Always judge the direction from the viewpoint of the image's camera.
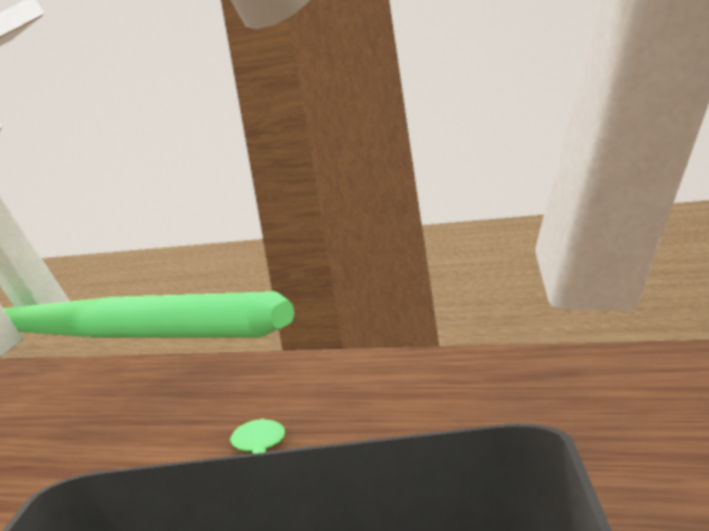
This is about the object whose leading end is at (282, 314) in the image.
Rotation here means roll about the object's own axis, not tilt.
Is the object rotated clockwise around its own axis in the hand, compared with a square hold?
yes
